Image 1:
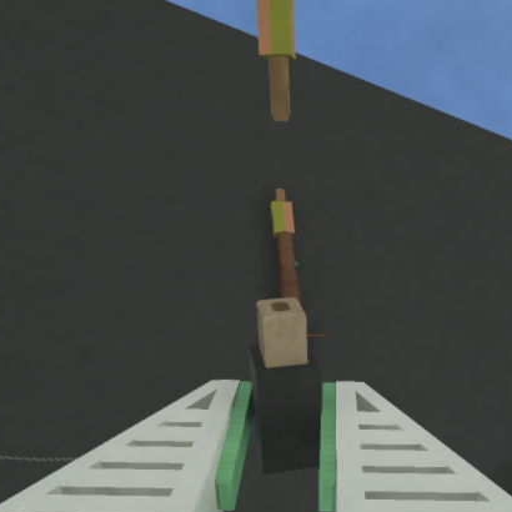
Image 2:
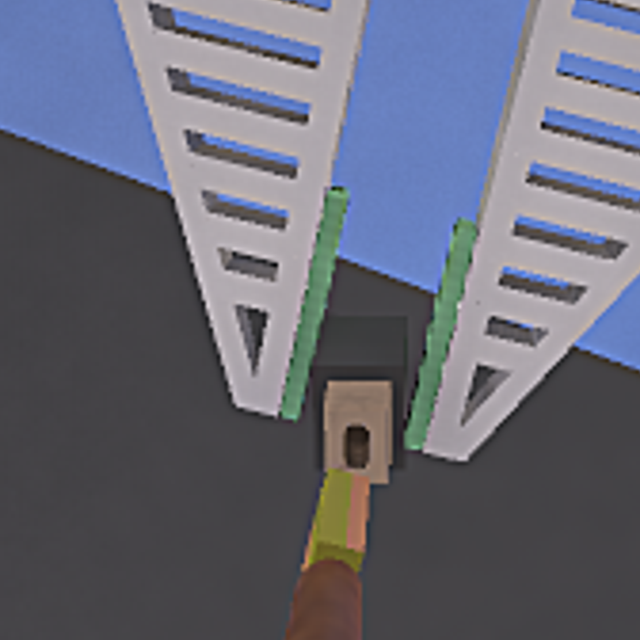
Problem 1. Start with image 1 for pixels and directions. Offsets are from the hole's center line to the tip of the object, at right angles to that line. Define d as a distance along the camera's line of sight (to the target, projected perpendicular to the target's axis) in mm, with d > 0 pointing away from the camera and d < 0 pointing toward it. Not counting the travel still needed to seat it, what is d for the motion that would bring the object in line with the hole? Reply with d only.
5.9
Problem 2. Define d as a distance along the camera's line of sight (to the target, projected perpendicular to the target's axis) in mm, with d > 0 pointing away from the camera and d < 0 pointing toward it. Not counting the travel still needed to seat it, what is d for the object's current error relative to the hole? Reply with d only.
-5.9
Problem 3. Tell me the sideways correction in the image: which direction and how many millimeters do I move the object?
Left, 1.2 mm
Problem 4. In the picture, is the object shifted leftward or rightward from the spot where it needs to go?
It's shifted rightward.
